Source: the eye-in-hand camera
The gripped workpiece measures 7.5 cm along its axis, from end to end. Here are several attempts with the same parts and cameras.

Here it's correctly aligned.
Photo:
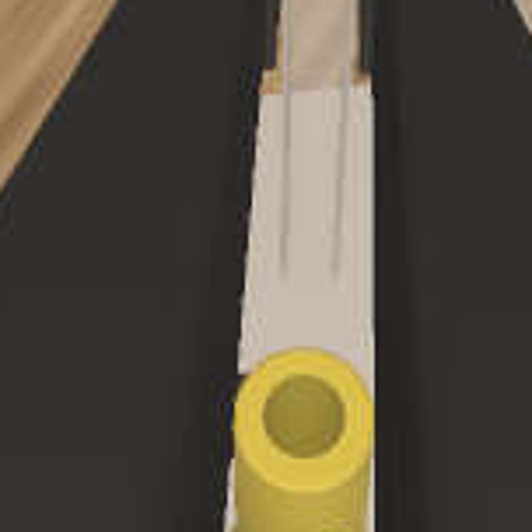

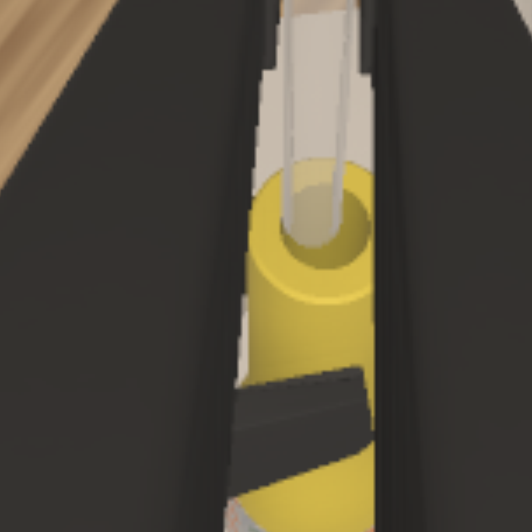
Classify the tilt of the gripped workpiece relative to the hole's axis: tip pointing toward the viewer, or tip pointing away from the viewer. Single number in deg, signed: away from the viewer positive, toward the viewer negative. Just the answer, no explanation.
+5
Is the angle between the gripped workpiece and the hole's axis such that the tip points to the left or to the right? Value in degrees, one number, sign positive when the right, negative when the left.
0
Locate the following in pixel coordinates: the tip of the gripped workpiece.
(311, 217)

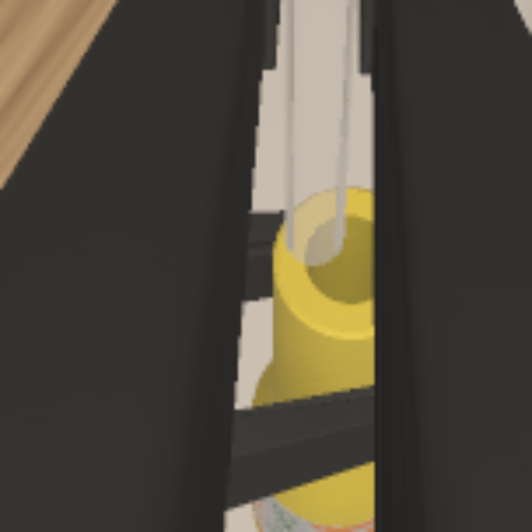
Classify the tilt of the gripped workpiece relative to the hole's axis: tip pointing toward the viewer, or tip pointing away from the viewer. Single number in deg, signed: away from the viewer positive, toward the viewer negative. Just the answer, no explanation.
-2
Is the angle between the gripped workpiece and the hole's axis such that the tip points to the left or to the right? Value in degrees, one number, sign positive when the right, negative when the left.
0
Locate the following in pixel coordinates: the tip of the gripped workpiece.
(314, 236)

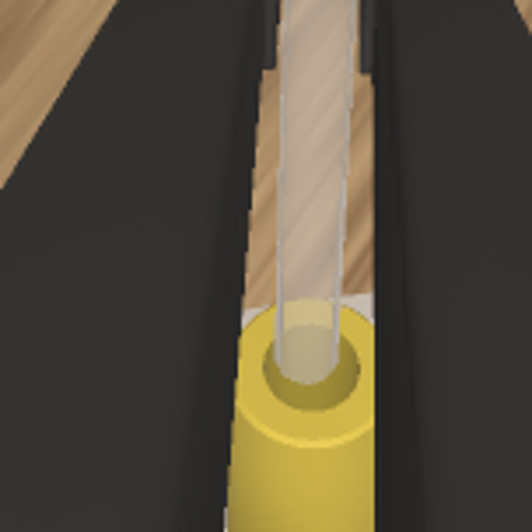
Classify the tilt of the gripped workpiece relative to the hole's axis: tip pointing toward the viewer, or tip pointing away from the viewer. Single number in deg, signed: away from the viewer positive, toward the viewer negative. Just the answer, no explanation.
0
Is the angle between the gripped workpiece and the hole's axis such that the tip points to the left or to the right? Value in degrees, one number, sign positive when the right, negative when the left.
0
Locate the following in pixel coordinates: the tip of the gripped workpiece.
(306, 355)

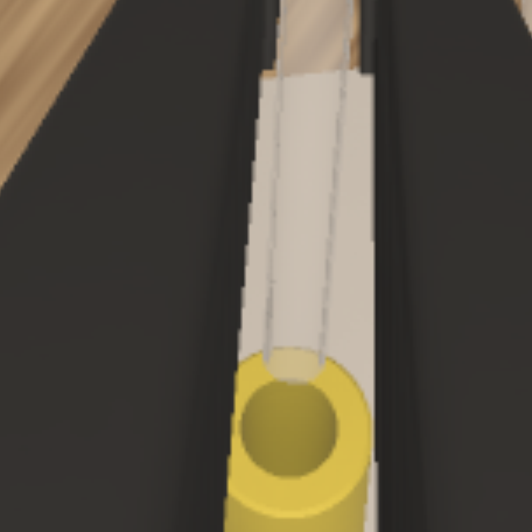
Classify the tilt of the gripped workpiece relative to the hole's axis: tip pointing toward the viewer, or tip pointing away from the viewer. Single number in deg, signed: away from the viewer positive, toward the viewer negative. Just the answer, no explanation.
-11
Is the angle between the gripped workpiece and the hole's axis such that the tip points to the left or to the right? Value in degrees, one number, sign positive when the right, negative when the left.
-1
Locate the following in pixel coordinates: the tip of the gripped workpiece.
(294, 355)

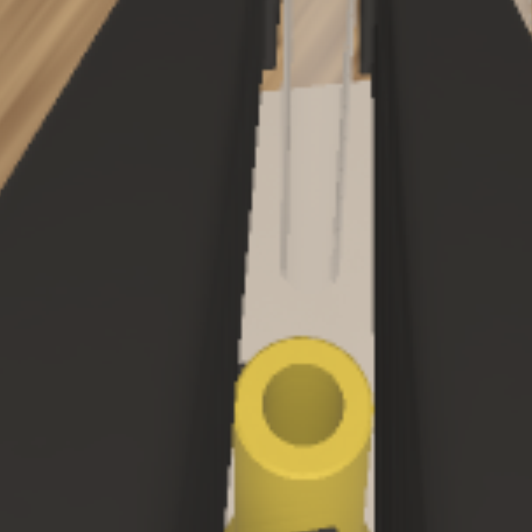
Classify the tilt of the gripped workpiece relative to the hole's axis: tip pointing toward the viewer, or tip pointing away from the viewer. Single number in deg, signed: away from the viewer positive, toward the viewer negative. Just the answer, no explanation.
0
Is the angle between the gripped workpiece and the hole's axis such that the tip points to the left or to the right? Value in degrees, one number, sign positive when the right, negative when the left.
0
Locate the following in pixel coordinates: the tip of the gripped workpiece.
(309, 264)

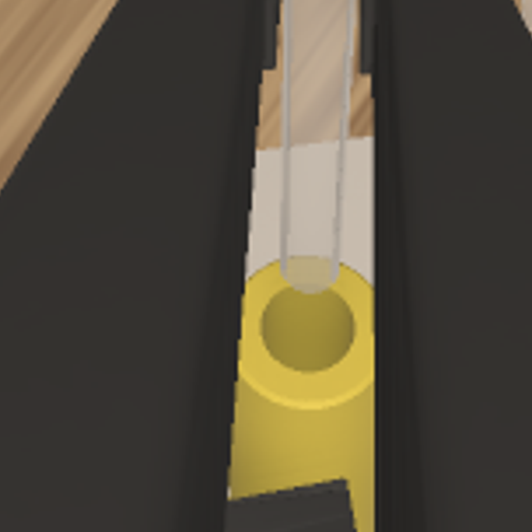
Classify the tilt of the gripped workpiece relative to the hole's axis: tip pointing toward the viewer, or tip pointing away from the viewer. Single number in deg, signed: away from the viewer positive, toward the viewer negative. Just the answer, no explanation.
+4
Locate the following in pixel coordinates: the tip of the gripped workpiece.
(309, 264)

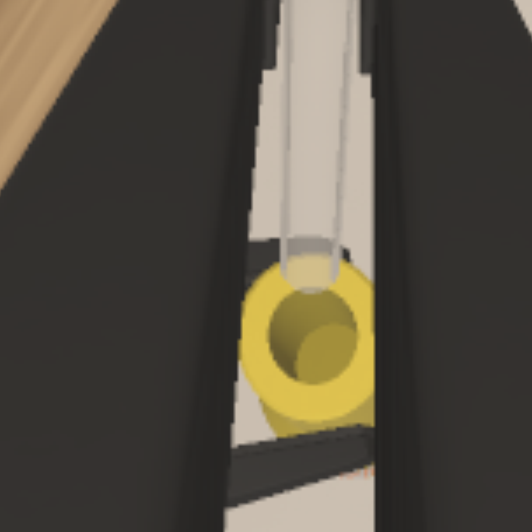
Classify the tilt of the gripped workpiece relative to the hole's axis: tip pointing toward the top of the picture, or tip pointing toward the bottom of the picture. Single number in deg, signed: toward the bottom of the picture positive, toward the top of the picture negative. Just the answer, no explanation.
+20
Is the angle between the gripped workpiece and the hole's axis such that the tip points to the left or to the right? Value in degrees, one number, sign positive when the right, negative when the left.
-5
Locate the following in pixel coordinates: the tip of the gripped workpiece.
(309, 264)
